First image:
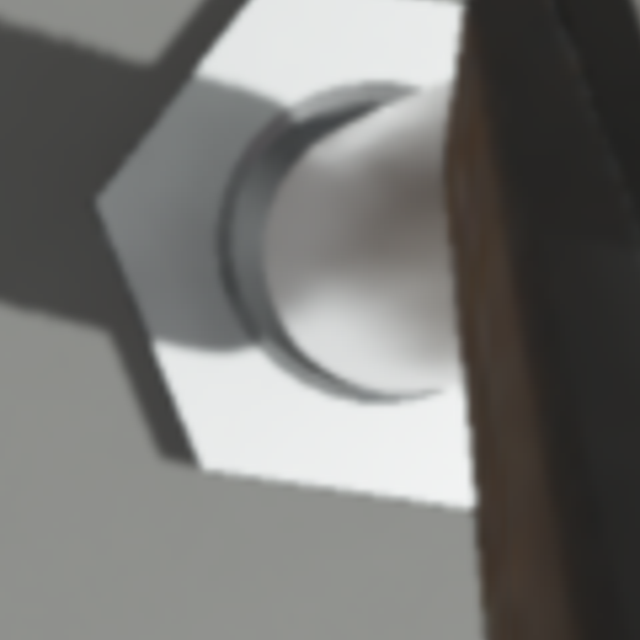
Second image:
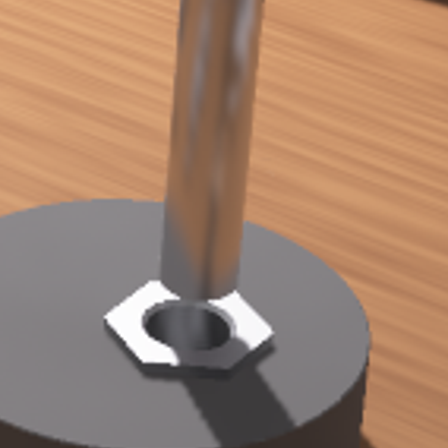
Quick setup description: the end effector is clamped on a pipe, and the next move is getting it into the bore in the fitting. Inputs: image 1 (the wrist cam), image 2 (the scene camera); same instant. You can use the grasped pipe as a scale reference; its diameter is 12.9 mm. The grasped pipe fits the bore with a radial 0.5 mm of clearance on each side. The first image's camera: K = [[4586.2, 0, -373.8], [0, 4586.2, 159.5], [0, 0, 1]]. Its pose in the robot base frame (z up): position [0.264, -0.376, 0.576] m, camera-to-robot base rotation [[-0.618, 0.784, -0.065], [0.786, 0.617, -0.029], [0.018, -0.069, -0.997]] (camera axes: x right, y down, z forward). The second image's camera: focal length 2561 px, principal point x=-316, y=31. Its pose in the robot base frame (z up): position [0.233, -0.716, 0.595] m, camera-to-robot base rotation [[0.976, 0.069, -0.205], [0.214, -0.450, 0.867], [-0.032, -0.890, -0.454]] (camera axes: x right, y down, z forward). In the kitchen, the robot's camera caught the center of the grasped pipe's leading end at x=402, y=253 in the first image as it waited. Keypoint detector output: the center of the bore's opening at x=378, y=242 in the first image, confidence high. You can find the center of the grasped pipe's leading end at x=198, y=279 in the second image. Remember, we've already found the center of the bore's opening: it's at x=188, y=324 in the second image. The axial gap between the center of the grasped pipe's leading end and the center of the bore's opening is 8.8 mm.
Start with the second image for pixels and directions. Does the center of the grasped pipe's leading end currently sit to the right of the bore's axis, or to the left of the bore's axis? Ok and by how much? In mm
1.1 mm right

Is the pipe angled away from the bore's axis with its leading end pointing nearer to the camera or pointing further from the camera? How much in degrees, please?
1° further

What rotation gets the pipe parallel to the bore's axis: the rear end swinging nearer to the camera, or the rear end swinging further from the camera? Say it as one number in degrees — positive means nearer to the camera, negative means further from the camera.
-1

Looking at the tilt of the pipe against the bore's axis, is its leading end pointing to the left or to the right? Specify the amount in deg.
1° left

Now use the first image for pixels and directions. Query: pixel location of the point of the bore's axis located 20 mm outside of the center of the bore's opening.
x=461, y=219

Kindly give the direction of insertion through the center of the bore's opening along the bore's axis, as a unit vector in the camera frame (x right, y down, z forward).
[-0.02, 0.07, 1.00]

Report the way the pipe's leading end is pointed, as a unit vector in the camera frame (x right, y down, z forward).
[0.00, 0.07, 1.00]

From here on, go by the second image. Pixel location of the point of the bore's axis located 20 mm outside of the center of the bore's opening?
x=195, y=221

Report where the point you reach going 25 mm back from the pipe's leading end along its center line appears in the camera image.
x=209, y=148

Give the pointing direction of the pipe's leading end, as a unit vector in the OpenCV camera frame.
[0.02, 0.88, 0.47]

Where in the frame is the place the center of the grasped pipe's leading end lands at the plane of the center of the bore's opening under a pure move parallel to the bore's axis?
x=195, y=324

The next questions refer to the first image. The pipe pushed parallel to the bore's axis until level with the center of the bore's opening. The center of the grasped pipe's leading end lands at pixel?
x=368, y=262

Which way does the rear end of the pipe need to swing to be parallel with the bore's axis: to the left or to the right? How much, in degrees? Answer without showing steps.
1° right

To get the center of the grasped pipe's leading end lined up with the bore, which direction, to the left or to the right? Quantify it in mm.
0.5 mm right
